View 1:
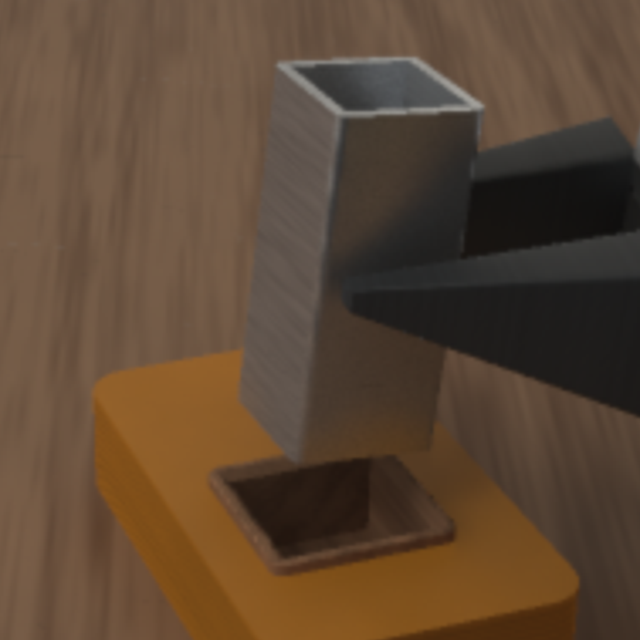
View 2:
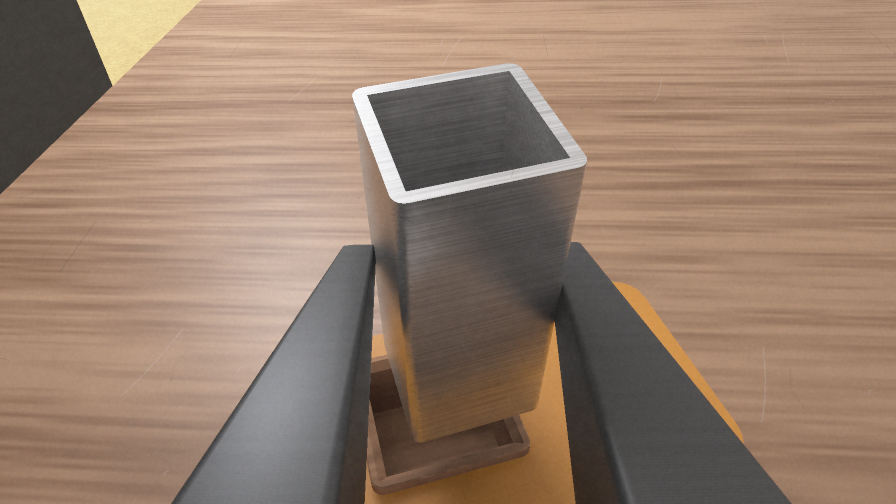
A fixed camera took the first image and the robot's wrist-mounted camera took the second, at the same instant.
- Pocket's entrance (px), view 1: (329, 498)
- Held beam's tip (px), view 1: (332, 422)
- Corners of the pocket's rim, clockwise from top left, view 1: (228, 474), (370, 447), (435, 522), (285, 552)
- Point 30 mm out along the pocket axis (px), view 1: (333, 366)
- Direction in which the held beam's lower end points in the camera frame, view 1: [-0.08, 0.89, 0.45]
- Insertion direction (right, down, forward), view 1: [0.03, 0.87, 0.49]
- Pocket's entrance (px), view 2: (434, 402)
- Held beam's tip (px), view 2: (458, 371)
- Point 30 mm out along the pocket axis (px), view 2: (426, 321)
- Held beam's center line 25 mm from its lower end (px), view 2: (459, 305)
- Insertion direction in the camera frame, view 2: [0.04, 0.75, 0.66]
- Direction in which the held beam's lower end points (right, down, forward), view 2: [0.00, 0.68, 0.73]
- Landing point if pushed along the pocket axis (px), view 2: (460, 405)
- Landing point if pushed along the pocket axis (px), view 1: (331, 480)
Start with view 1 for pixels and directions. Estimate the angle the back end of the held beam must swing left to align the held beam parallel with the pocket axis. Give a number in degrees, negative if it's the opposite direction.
6
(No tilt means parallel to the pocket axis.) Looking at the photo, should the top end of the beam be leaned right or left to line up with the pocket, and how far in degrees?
Left, 6°
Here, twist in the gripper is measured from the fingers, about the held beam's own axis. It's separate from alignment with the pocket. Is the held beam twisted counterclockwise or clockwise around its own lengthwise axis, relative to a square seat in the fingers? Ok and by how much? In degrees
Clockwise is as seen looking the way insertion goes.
16° counterclockwise
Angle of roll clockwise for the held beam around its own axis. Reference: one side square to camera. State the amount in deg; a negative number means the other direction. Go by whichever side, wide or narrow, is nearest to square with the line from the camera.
-28
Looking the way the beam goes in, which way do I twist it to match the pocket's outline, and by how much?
Clockwise, 2°
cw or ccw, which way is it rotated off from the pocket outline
ccw
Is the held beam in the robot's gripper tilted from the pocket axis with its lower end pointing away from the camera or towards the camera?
Towards
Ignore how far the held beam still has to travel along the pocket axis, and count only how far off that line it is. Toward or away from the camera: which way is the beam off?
Away from the camera
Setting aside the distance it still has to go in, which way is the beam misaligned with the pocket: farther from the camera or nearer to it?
Farther
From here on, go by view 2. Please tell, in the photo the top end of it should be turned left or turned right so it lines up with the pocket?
left
